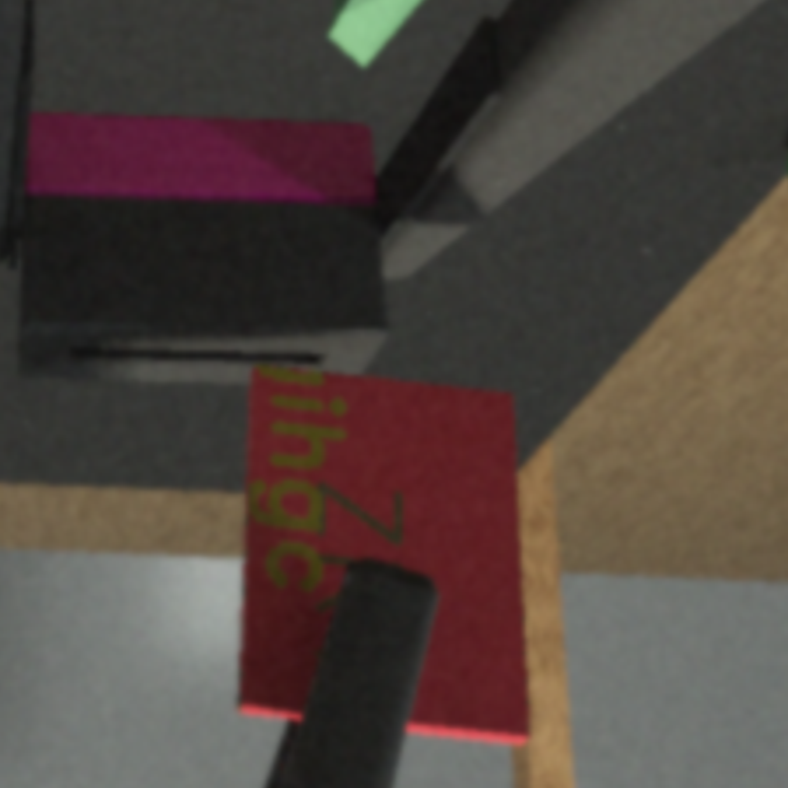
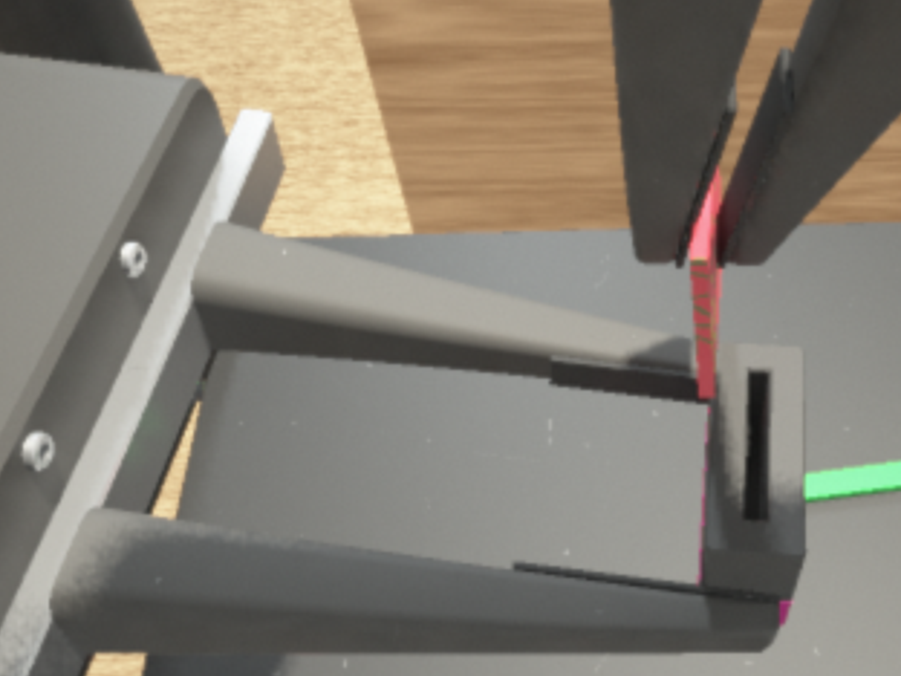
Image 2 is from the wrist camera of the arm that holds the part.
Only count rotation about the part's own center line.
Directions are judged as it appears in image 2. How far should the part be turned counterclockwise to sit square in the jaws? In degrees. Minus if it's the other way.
7
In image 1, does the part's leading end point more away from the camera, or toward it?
away
